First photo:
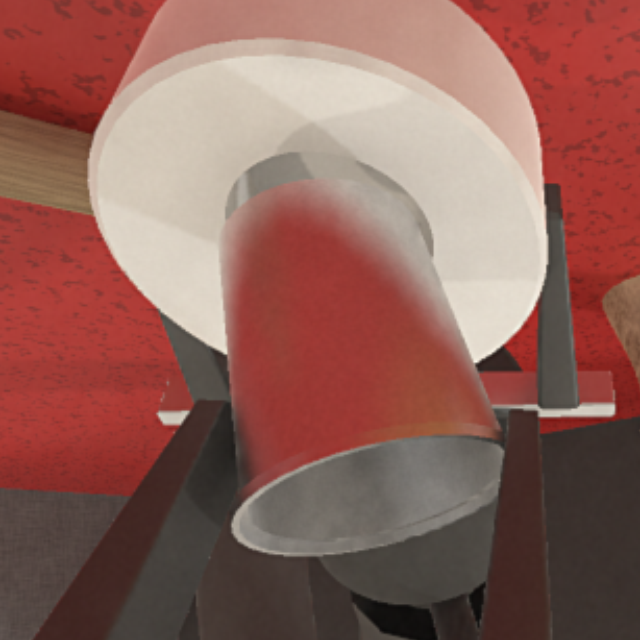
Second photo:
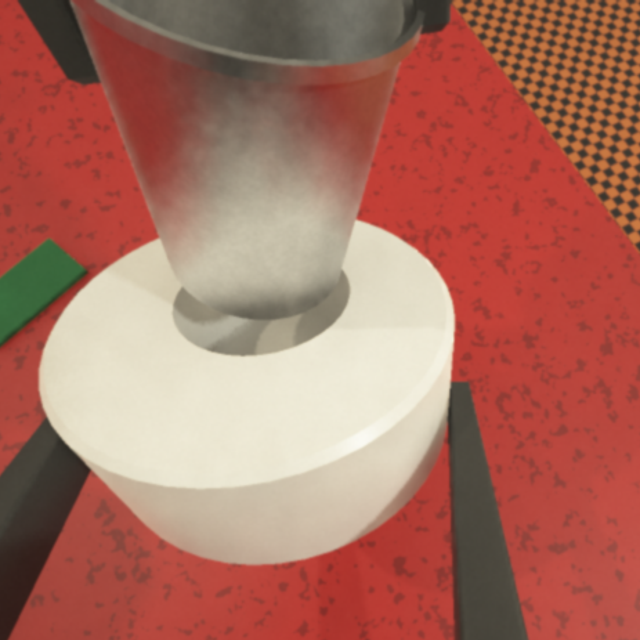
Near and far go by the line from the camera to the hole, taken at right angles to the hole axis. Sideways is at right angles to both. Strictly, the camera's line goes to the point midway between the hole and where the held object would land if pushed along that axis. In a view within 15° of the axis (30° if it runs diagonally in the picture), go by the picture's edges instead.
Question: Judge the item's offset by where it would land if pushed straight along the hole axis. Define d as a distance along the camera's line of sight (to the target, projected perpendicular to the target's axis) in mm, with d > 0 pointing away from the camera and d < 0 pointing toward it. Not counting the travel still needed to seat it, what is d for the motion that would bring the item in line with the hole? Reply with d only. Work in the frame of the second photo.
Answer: -3.9

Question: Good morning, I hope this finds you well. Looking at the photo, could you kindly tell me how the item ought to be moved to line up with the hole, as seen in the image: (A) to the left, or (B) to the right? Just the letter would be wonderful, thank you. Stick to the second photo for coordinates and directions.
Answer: A

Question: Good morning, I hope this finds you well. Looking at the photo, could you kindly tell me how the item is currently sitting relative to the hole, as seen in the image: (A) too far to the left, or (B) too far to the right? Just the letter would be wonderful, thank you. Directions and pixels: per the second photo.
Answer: B

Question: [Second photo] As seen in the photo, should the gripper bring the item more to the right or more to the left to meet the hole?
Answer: It should bring it more to the left.

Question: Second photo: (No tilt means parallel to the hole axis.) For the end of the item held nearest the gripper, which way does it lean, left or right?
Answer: right

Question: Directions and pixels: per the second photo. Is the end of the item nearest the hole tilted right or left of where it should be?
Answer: left

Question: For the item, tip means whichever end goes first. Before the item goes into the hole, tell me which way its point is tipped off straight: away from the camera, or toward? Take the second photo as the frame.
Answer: Away

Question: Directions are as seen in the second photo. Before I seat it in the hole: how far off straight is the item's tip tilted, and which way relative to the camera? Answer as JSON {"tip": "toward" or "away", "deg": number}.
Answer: {"tip": "away", "deg": 16}

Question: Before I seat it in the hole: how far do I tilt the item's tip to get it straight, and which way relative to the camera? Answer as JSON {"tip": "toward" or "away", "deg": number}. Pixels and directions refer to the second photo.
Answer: {"tip": "toward", "deg": 16}
